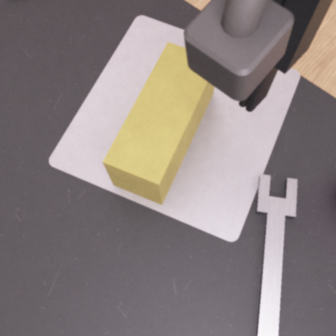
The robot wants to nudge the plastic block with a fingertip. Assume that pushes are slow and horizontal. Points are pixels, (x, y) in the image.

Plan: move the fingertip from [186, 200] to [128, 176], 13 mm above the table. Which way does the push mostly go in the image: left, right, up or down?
left

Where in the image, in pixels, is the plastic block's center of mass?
[165, 123]

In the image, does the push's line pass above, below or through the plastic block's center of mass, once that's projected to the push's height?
Below it

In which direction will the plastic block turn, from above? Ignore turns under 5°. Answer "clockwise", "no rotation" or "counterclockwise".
clockwise
